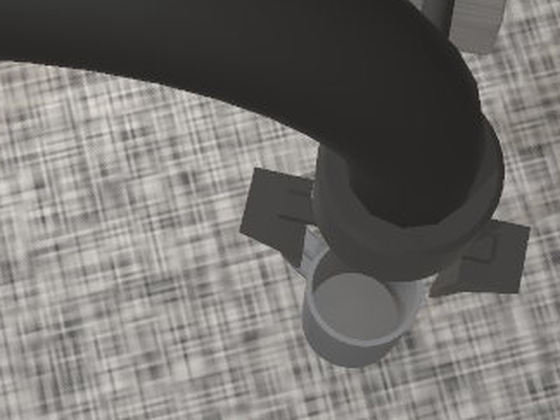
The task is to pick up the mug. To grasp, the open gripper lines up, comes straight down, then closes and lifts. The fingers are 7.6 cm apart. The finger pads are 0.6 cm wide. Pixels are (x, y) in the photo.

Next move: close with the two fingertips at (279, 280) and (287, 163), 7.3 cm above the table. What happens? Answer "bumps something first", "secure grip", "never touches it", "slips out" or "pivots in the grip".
slips out
